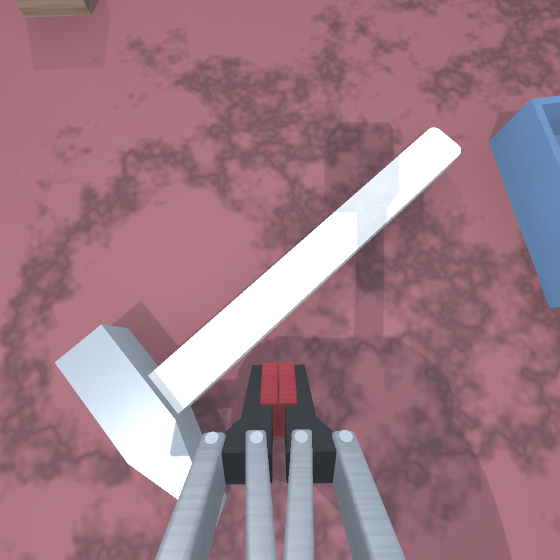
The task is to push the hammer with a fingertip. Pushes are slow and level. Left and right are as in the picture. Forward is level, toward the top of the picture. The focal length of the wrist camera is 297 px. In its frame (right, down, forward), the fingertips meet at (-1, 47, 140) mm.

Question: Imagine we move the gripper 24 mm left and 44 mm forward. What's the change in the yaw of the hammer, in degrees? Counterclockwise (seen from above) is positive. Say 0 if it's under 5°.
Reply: 33

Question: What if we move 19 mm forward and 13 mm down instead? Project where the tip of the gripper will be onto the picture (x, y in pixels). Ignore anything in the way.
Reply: (278, 339)
